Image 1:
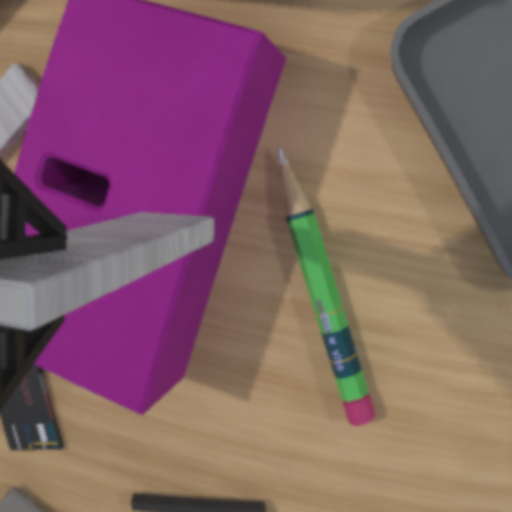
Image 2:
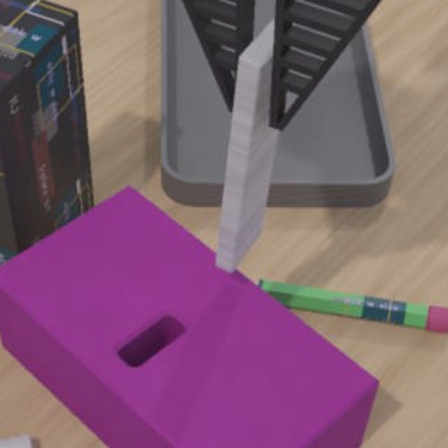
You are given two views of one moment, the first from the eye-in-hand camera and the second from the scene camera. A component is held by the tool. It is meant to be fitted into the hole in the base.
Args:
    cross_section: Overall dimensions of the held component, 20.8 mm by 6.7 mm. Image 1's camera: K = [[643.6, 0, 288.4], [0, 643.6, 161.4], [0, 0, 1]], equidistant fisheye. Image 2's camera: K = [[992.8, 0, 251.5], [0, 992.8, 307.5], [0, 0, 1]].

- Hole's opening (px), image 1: (72, 181)
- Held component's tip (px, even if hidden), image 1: (176, 226)
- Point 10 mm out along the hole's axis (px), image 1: (55, 181)
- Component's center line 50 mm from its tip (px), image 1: (85, 259)
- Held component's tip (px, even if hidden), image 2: (238, 249)
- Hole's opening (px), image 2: (152, 338)
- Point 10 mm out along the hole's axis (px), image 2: (151, 318)
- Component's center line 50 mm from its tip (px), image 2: (254, 137)
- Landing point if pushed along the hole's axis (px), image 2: (236, 273)
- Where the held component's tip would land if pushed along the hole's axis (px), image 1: (190, 223)
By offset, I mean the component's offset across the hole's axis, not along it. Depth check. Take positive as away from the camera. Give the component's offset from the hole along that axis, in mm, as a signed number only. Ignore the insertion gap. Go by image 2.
+28.2
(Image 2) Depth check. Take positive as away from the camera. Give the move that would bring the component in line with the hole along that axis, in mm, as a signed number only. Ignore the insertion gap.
-28.2
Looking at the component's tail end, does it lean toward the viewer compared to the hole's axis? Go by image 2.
Yes
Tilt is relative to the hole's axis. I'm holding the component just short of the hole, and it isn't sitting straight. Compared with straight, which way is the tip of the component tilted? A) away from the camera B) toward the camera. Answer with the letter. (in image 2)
A
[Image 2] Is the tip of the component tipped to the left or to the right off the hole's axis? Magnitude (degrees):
Left, 2°
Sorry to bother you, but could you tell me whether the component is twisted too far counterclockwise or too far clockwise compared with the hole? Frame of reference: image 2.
Counterclockwise
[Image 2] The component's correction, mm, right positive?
-26.8 mm
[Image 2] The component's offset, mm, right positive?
26.8 mm
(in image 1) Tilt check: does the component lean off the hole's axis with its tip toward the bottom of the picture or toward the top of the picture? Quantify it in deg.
Up, 3°
